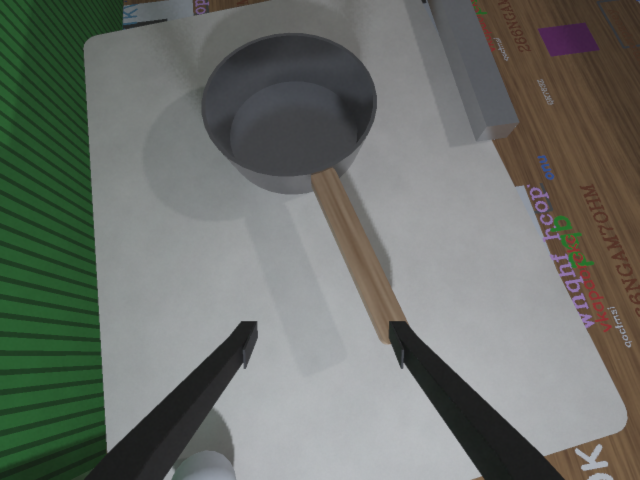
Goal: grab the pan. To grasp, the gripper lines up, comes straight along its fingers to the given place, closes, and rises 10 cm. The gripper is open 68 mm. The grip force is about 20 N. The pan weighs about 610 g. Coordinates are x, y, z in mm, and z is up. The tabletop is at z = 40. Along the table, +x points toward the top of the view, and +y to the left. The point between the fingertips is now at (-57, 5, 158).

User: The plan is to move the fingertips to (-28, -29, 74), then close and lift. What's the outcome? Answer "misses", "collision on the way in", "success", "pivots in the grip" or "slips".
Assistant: pivots in the grip

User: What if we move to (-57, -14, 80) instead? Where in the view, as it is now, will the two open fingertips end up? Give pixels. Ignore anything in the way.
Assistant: (302, 336) and (394, 336)

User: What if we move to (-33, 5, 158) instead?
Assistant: (260, 283) and (385, 283)

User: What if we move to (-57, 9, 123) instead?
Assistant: (260, 333) and (371, 333)
